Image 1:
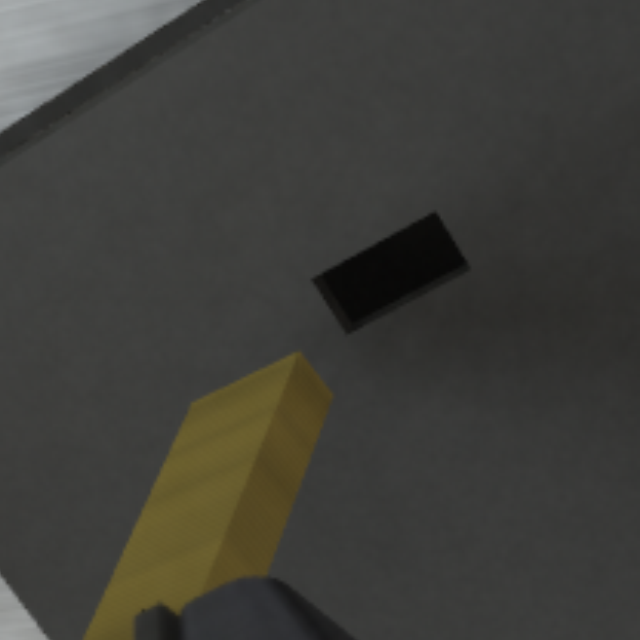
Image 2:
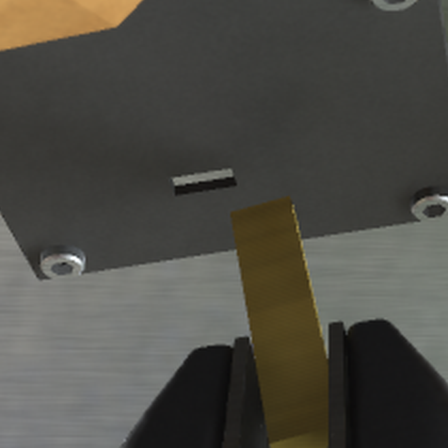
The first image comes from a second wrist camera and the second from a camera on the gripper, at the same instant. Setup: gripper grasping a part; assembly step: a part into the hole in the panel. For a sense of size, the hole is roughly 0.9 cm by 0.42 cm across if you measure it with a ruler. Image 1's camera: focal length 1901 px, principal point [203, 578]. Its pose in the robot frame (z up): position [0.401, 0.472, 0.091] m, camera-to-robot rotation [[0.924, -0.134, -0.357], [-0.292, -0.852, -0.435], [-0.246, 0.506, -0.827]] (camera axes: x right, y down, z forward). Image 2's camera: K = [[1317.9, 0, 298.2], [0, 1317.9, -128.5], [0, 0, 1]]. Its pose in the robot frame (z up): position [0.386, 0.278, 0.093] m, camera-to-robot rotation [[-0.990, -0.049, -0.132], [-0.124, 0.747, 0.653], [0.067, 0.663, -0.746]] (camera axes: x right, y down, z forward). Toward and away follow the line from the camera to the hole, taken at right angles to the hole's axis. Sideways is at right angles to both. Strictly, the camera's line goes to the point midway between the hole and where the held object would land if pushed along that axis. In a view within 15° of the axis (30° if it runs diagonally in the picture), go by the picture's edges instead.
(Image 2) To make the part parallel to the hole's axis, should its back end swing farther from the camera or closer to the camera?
Farther
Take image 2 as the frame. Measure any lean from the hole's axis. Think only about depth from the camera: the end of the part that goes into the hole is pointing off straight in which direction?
Away from the camera
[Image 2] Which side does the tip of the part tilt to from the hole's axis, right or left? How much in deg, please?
Left, 6°
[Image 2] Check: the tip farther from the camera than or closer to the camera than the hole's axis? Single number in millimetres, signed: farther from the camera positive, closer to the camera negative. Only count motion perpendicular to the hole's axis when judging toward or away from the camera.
-3
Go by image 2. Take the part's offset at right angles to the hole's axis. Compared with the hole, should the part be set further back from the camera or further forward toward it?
Further back
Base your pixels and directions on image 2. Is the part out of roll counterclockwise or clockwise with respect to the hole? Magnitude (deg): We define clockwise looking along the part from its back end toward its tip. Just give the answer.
Counterclockwise, 1°
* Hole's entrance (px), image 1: [390, 274]
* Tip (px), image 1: [261, 398]
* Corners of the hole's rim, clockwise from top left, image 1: [311, 279], [435, 210], [471, 269], [346, 335]
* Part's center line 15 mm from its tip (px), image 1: [194, 560]
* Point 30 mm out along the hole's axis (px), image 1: [287, 508]
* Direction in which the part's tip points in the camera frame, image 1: [0.27, -0.65, 0.71]
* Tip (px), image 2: [262, 212]
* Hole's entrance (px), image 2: [202, 182]
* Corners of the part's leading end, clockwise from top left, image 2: [229, 212], [289, 195], [295, 213], [235, 229]
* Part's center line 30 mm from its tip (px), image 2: [300, 403]
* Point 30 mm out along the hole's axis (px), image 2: [205, 386]
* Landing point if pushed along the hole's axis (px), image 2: [260, 168]
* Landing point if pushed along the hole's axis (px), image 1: [287, 349]
